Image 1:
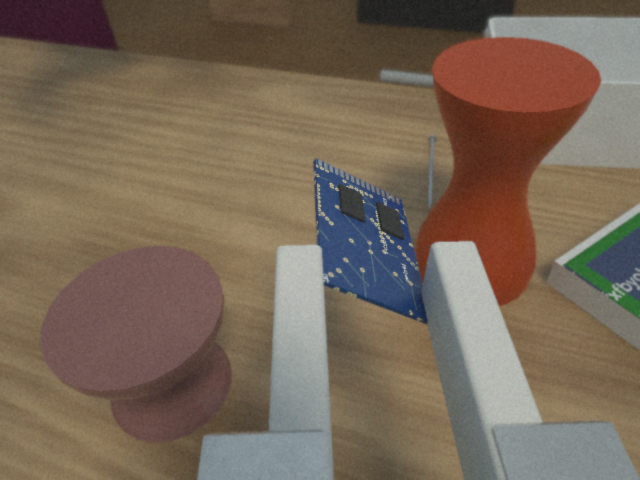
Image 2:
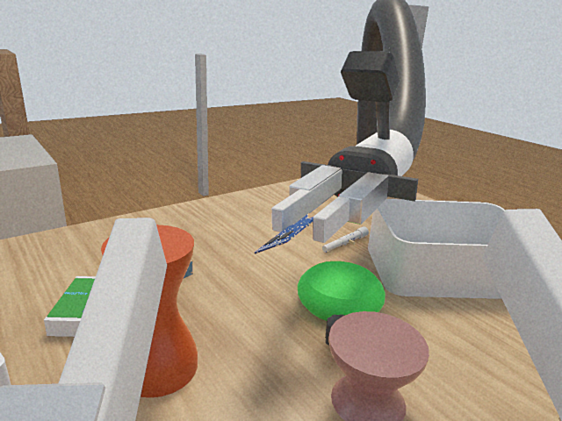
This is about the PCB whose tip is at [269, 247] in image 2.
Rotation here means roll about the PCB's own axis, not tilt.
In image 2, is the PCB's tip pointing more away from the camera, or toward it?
toward
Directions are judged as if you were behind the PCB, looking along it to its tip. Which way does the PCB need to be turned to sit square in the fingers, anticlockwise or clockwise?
anticlockwise
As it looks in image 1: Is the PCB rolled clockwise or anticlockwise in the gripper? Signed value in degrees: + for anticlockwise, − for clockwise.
-31
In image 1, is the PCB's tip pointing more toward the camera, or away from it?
away
